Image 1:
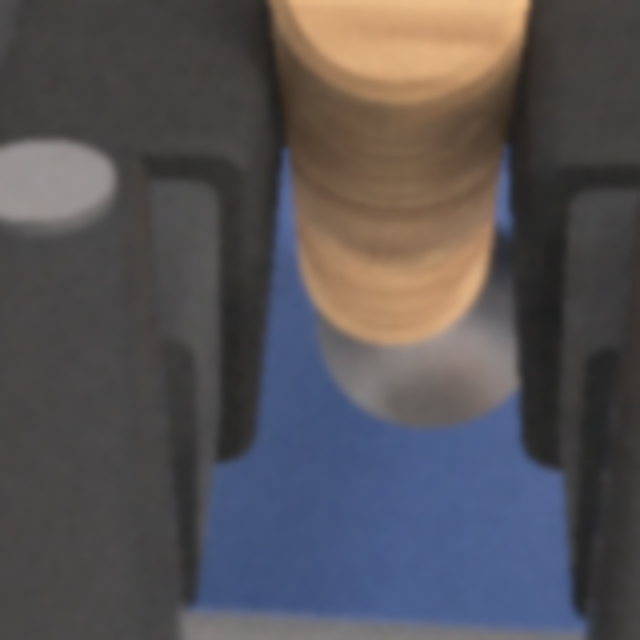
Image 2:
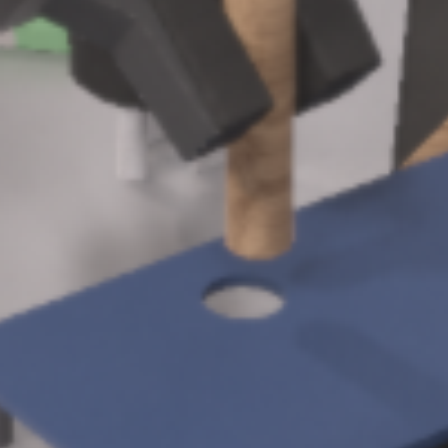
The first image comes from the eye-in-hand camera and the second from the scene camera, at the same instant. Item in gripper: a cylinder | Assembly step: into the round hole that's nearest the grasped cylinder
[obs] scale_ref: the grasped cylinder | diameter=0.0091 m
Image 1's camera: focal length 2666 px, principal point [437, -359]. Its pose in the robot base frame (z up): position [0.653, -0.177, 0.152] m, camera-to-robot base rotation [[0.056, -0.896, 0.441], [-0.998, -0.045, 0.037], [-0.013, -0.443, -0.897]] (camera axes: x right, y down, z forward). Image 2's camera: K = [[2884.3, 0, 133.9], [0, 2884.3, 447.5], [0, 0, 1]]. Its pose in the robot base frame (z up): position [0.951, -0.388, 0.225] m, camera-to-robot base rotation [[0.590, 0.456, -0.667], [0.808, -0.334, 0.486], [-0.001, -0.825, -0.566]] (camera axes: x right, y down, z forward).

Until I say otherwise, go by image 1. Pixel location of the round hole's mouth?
[429, 311]

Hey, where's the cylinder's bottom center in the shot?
[393, 251]

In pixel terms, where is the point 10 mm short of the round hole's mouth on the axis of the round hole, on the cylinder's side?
[426, 265]

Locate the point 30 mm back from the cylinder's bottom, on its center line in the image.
[397, 66]

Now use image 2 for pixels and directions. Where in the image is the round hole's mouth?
[244, 296]

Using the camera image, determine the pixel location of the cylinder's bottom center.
[259, 244]

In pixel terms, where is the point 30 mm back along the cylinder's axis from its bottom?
[258, 50]

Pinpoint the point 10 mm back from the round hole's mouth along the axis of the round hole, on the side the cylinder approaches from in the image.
[245, 234]

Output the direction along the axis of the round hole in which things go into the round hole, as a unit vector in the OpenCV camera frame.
[0.00, 0.82, 0.57]

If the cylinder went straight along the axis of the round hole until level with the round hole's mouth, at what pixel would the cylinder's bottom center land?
[258, 295]

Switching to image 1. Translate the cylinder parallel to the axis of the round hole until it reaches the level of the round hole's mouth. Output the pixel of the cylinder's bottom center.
[397, 289]

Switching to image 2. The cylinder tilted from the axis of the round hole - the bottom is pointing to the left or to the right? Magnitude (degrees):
right, 1 degree

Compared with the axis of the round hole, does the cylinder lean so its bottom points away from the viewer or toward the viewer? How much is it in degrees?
away, 1 degree

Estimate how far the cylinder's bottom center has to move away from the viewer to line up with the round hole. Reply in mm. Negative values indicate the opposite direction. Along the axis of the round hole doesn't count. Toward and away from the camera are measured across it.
-0.3

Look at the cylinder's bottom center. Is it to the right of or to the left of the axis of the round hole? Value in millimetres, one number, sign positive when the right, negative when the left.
1.9
